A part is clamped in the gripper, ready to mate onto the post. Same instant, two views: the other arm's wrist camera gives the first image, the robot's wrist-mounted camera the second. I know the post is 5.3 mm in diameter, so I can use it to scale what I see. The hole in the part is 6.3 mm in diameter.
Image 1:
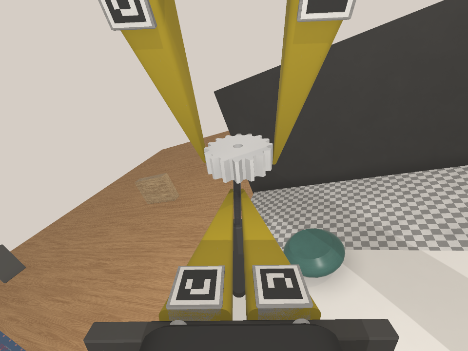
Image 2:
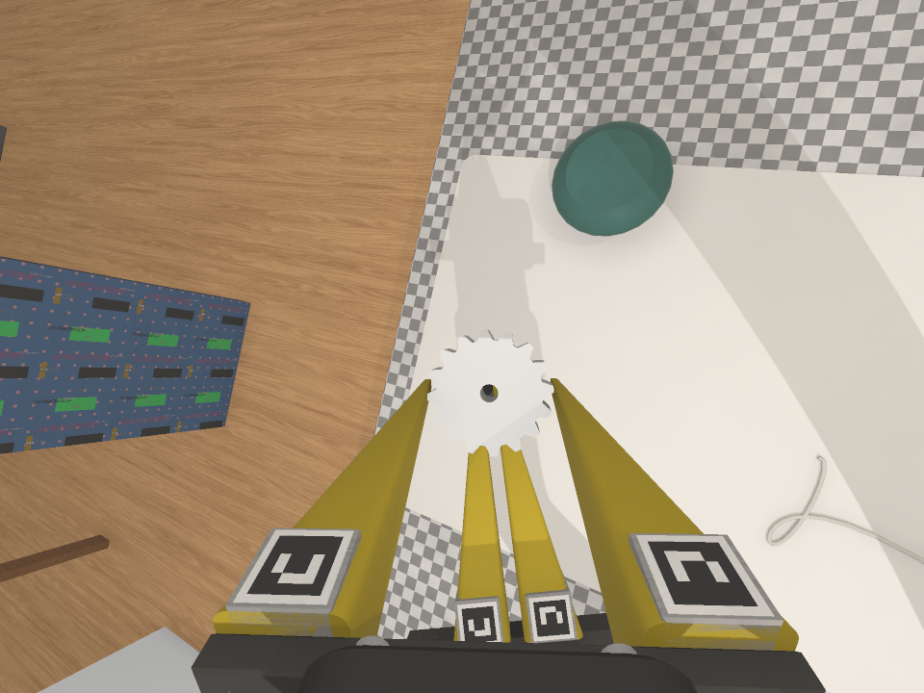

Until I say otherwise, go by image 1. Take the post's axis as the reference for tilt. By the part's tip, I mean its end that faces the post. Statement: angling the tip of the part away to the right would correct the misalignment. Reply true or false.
false
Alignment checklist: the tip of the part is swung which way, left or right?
right
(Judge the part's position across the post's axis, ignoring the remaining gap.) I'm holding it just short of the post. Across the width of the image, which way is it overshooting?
To the right.
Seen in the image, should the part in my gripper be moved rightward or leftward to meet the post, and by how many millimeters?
Leftward, 2.0 mm
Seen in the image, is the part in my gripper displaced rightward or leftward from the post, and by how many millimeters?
Rightward, 2.0 mm
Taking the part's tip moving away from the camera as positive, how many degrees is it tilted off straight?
5°
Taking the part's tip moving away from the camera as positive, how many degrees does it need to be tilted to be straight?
-5°
